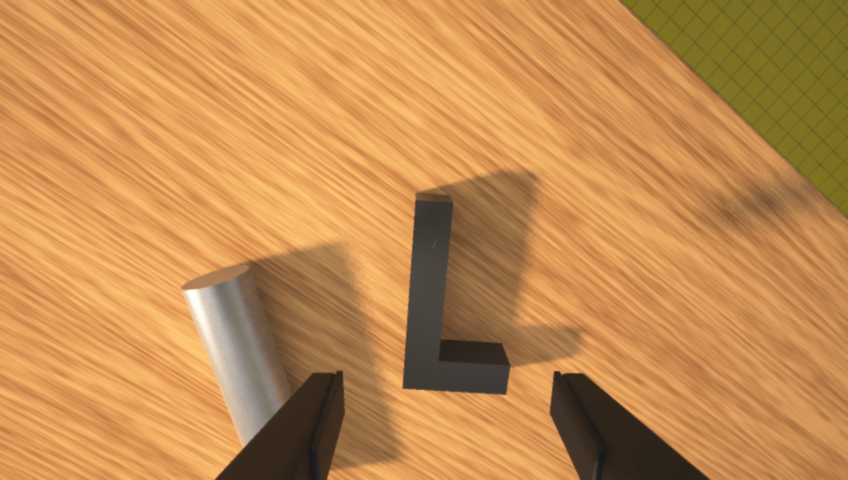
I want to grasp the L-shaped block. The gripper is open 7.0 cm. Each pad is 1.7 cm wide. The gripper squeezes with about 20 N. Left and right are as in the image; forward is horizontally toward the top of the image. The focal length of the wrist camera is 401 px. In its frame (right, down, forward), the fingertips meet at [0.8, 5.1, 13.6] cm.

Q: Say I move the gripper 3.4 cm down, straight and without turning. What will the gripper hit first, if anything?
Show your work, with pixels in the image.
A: Path of the gripper's tip: [448, 391] to [442, 341]
Height above the table: 8.8 cm to 5.5 cm
Nothing is in the way.
Answer: Nothing
